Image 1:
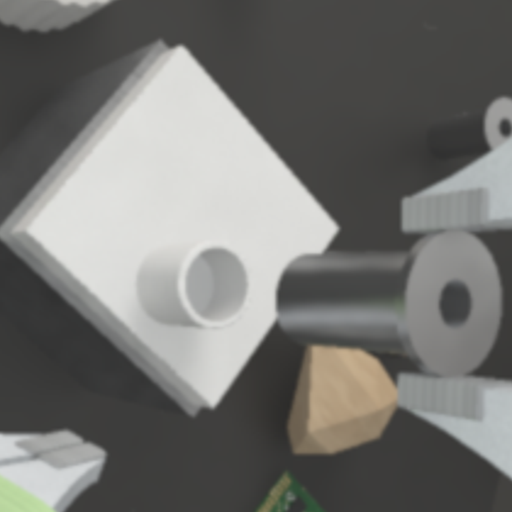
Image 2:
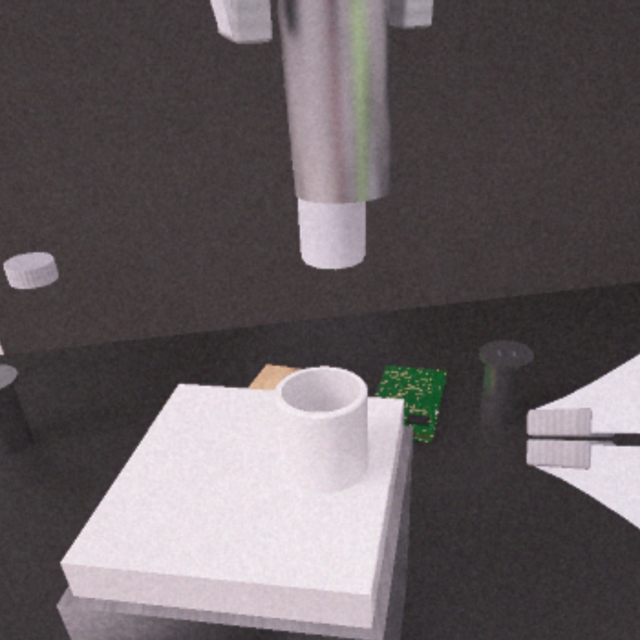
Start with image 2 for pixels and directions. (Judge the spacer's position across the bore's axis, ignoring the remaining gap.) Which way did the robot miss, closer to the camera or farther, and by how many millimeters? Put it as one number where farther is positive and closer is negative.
-5 mm

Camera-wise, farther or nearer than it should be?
Nearer

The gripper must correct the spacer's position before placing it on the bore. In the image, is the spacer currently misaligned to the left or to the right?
To the right

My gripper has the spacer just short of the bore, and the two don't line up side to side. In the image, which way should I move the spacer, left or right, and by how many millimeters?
Left, 6 mm

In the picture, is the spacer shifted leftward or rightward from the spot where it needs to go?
It's shifted rightward.

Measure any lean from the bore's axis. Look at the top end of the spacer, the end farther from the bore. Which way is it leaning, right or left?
Left

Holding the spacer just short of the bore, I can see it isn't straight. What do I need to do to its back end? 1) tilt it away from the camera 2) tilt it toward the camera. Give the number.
2

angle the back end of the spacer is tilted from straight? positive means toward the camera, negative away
-4°

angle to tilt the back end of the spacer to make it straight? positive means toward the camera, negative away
+4°
